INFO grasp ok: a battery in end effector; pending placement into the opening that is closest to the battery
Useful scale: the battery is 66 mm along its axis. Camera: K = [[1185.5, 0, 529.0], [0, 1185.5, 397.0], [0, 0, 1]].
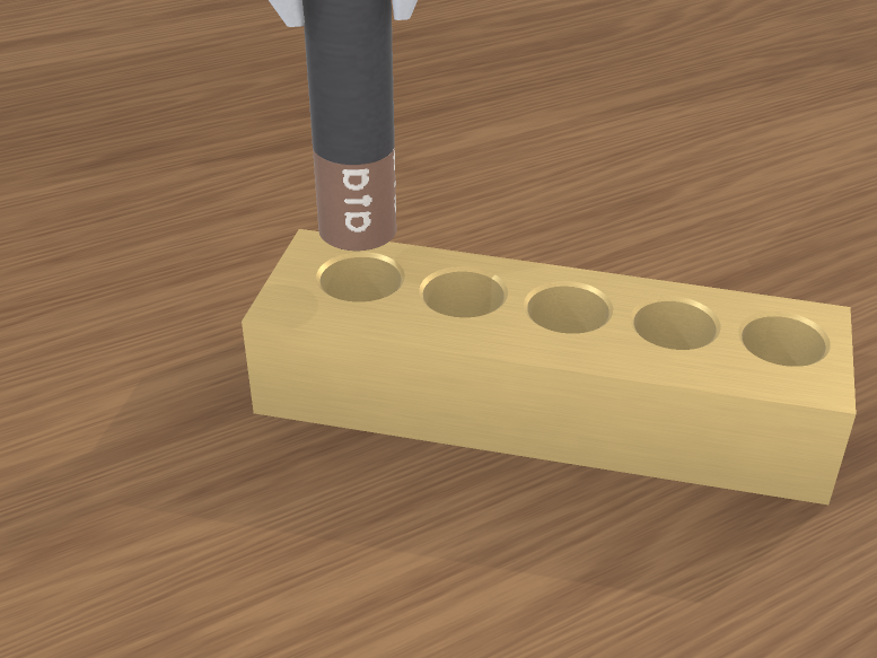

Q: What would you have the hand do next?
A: It's lined up and straight, so push it straight in.
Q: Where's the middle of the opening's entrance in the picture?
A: [360, 276]
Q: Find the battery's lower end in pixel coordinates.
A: [357, 230]
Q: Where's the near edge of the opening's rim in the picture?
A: [361, 299]
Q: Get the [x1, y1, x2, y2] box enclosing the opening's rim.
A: [320, 254, 400, 299]
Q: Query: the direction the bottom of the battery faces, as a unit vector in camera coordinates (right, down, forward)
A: [-0.05, 0.76, 0.64]
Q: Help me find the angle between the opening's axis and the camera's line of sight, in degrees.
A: 56°
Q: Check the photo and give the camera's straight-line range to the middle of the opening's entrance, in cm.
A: 29.4 cm
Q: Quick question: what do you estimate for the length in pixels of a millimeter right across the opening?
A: 4.1
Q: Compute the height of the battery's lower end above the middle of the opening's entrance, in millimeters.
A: 12.9 mm
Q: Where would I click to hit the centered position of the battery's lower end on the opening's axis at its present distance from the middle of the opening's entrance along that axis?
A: [358, 231]
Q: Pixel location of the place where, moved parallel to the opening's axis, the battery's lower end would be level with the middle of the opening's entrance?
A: [360, 276]
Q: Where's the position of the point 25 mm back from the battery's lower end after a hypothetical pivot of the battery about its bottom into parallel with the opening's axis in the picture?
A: [353, 135]
